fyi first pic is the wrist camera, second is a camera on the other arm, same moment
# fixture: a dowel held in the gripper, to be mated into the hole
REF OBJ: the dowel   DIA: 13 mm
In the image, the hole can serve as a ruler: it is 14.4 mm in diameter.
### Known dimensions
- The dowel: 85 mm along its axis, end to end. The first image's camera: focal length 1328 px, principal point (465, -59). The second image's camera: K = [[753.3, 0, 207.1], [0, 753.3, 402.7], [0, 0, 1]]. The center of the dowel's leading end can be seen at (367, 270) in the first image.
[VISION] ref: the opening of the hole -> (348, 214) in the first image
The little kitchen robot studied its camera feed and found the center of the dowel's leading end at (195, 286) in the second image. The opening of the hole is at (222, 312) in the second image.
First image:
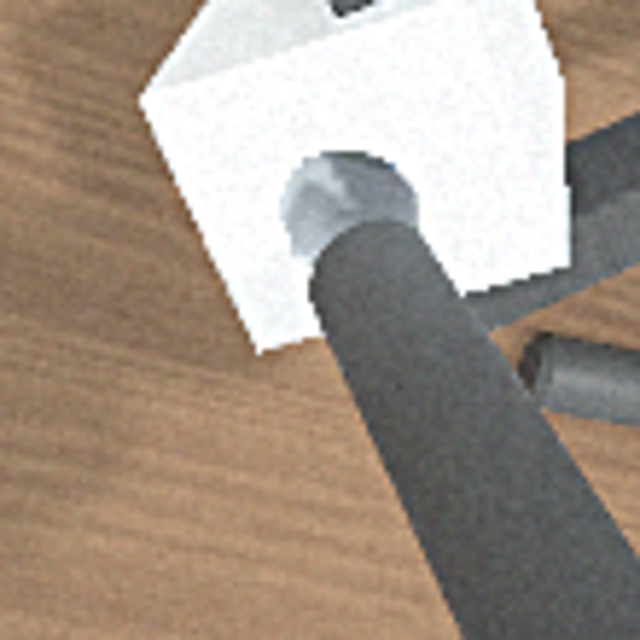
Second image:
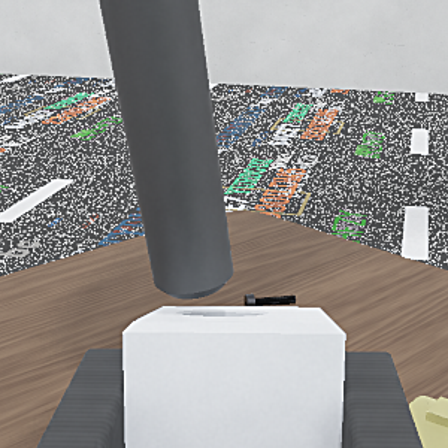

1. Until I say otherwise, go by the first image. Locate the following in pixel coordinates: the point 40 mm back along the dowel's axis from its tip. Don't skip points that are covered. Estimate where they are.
(518, 541)
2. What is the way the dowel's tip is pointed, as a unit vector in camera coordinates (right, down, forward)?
[-0.34, -0.27, 0.90]
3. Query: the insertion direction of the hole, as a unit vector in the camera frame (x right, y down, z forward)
[0.06, -0.31, 0.95]
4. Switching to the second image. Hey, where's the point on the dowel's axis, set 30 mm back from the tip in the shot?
(163, 92)
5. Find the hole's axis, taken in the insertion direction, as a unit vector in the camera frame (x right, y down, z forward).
[0.00, 0.98, 0.19]
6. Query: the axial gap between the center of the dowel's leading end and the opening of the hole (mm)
4 mm
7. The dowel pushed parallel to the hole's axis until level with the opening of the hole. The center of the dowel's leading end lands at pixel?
(195, 313)
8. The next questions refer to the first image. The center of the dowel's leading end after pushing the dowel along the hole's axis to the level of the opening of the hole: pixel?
(373, 247)
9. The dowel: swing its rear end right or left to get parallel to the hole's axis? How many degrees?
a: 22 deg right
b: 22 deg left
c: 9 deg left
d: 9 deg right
b
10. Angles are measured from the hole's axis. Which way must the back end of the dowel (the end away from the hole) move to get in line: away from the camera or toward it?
Away from the camera
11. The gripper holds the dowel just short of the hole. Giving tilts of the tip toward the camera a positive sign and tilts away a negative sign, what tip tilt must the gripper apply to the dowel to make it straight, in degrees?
+8°
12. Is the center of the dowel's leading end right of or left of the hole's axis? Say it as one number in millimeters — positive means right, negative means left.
+3
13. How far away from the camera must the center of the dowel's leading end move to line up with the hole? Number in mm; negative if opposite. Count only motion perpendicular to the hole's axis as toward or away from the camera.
-3
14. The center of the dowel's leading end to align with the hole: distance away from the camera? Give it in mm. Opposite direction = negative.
-3
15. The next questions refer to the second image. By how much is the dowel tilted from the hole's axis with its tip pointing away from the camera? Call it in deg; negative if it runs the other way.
+22
